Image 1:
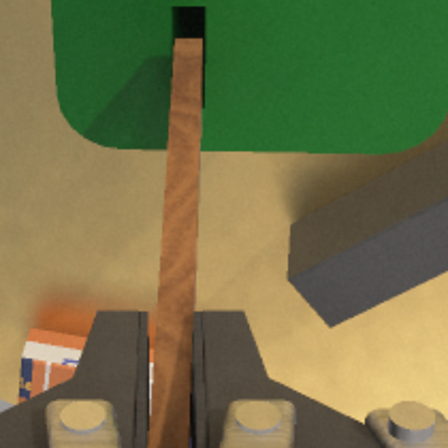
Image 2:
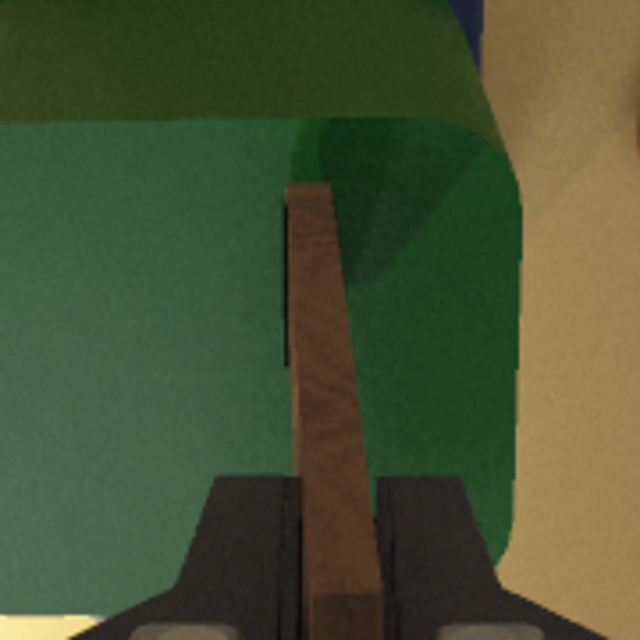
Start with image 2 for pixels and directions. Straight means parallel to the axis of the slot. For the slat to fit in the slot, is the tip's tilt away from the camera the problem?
Yes

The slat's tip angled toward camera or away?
away

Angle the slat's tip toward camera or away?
toward

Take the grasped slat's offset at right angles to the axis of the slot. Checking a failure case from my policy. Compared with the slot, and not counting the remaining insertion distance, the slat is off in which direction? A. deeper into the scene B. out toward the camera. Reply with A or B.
B
